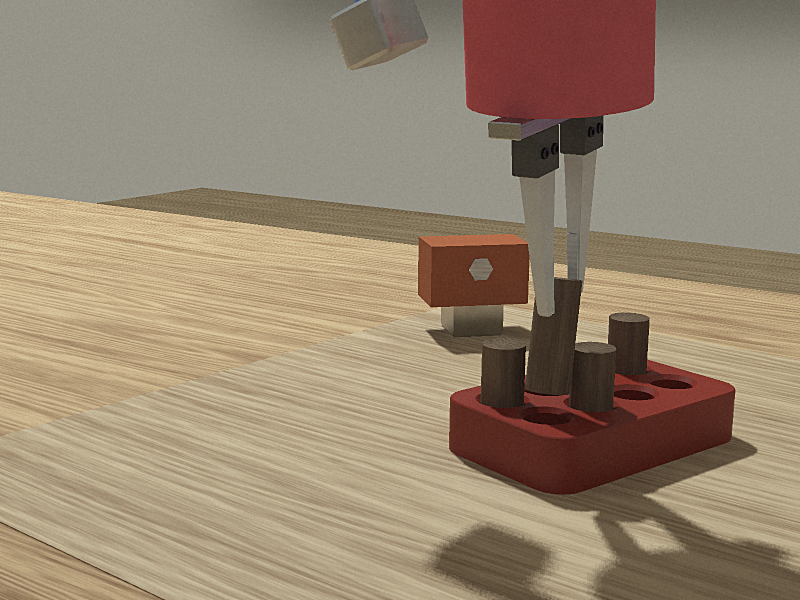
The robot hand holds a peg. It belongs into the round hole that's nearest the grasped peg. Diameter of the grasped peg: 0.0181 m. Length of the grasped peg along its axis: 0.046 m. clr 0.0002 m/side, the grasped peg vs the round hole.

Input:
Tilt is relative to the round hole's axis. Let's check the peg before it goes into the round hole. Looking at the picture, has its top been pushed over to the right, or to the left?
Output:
Right

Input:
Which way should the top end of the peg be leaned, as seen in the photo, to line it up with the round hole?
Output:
Left

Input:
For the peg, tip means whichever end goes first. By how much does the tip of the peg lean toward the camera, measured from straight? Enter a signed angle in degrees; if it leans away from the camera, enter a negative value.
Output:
10°

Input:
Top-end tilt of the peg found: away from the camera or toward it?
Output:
The top end is tilted 10° away from the camera.

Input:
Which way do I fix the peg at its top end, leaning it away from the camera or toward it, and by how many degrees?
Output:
Toward the camera, 10°

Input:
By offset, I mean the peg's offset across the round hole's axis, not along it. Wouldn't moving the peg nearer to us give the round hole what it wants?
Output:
Yes
